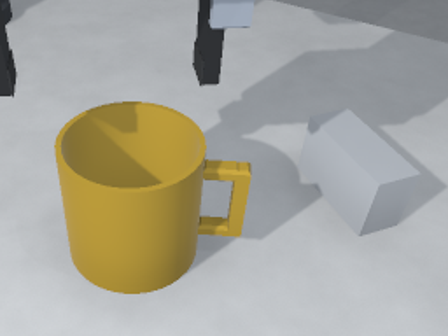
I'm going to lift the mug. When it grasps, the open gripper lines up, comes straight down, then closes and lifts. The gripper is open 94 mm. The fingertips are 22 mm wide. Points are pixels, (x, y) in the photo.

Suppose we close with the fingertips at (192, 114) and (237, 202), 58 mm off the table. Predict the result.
It's held firmly, and lifts cleanly.
